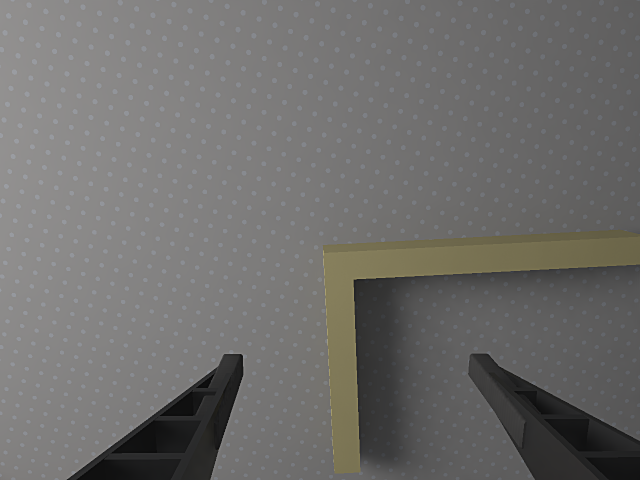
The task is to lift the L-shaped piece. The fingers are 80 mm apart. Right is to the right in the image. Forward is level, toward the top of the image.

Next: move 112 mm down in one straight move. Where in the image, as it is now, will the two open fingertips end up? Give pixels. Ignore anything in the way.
[273, 276] and [403, 277]

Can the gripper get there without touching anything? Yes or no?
No
